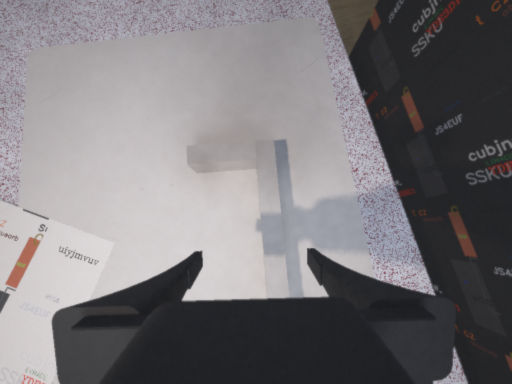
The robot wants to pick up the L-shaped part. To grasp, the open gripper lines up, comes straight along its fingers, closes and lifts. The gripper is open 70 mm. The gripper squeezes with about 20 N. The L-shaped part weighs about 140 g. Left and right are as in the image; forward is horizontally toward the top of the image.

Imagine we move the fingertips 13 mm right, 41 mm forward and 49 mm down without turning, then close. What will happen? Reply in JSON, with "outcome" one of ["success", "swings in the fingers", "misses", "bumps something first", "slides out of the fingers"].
{"outcome": "misses"}

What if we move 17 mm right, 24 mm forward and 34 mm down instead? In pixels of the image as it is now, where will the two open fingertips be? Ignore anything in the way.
(234, 223) and (316, 221)

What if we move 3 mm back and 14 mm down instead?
(207, 260) and (302, 258)
